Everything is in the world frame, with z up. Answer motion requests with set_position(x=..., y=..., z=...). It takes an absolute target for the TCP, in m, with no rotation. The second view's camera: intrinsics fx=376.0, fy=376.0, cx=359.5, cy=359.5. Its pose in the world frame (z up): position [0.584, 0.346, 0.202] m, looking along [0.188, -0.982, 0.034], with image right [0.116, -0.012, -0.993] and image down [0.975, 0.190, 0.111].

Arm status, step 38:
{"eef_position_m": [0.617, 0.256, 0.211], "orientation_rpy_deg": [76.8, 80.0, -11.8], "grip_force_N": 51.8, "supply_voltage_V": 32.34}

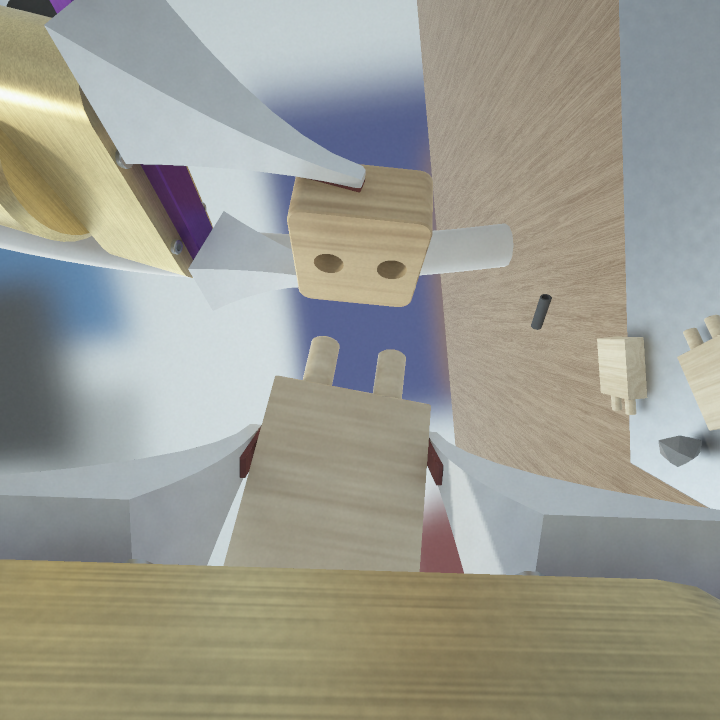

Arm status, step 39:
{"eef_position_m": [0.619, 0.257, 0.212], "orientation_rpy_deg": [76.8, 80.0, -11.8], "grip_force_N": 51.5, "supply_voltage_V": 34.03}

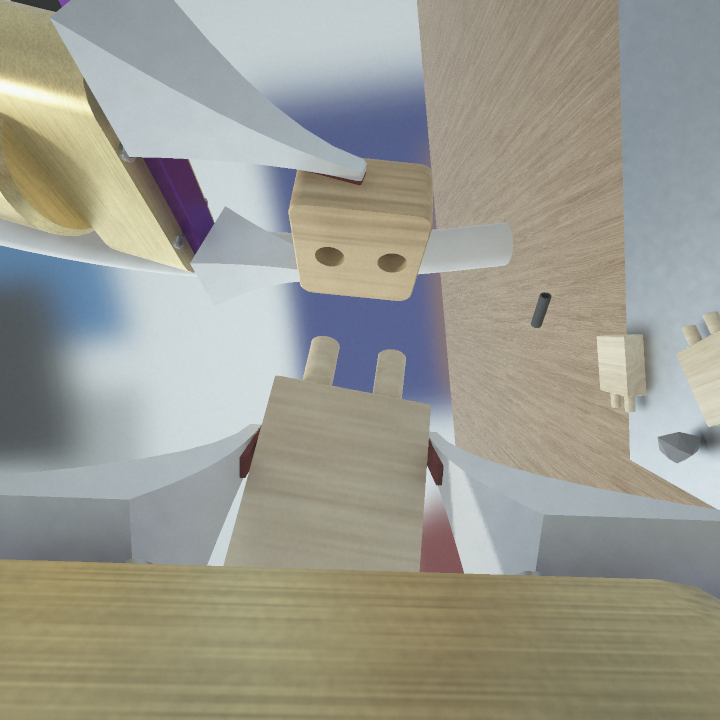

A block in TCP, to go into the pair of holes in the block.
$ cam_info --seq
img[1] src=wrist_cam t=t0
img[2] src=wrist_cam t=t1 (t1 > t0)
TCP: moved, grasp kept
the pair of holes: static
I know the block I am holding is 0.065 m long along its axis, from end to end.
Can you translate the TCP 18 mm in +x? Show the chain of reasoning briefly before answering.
Now at [0.619, 0.257, 0.212]
Move by [0.018, 0.000, 0.000]
x: 0.619 + 0.018 = 0.637
y: 0.257 + 0.000 = 0.257
z: 0.212 + 0.000 = 0.212
Answer: set_position(x=0.637, y=0.257, z=0.212)
